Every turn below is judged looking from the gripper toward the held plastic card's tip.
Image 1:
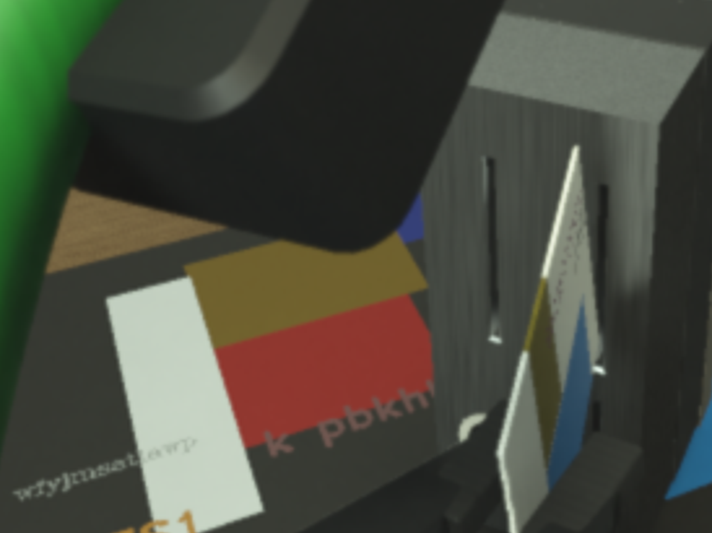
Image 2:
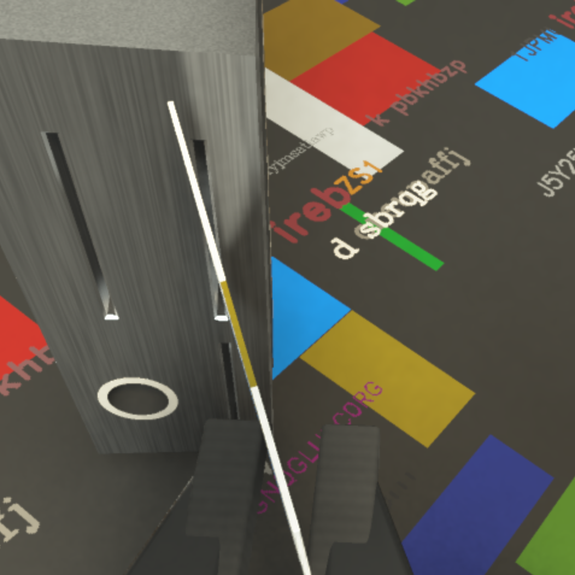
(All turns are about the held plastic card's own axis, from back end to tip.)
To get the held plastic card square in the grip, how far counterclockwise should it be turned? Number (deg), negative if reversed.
1

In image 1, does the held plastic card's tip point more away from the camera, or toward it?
Away
